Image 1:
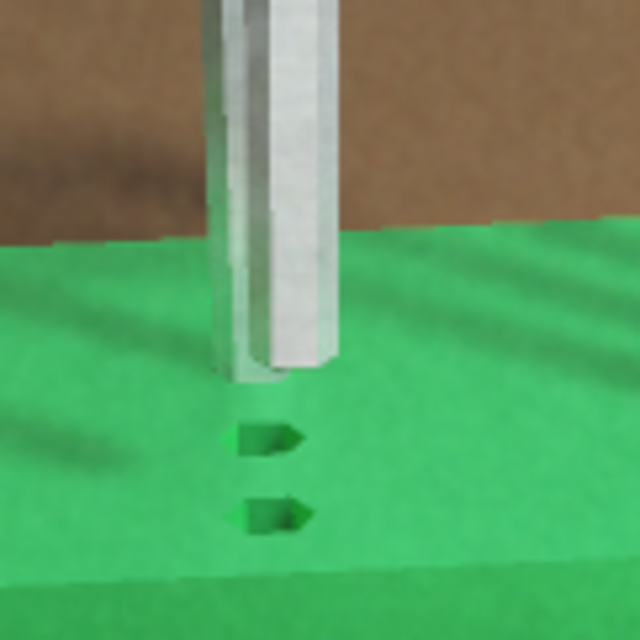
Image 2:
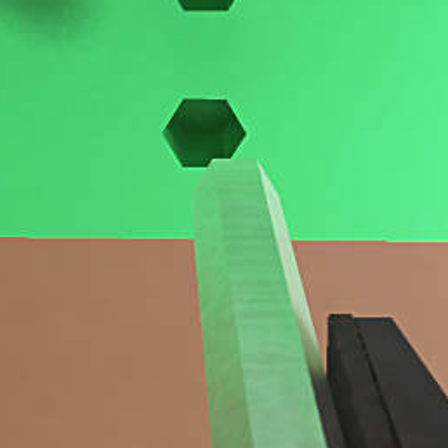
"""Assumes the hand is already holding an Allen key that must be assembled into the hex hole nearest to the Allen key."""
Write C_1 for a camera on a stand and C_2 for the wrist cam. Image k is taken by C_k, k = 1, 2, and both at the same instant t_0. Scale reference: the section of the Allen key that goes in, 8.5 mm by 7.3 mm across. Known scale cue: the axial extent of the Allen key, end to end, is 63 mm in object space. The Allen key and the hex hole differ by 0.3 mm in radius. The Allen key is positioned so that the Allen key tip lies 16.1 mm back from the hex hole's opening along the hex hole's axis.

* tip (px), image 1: (293, 360)
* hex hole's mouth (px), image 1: (270, 515)
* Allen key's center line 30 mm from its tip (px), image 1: (291, 49)
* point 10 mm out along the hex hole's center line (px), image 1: (267, 421)
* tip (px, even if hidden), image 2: (233, 193)
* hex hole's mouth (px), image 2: (204, 133)
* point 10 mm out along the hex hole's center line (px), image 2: (205, 171)
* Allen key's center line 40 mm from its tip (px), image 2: (267, 386)
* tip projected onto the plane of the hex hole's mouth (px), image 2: (228, 130)
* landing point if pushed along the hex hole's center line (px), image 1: (297, 512)

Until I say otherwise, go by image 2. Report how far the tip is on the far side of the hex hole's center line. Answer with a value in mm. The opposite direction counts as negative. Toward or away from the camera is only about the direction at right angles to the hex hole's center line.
-0.2

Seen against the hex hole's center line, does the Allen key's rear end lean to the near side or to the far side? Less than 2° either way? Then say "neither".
near side

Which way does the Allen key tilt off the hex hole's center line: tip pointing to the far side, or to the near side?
far side

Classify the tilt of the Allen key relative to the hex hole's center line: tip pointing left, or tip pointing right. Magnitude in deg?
left, 1.7°

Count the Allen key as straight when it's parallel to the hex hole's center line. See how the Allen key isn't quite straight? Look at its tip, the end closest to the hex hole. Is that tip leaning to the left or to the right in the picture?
Left

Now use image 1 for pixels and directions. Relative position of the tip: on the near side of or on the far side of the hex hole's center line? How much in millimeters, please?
far side, 0.5 mm
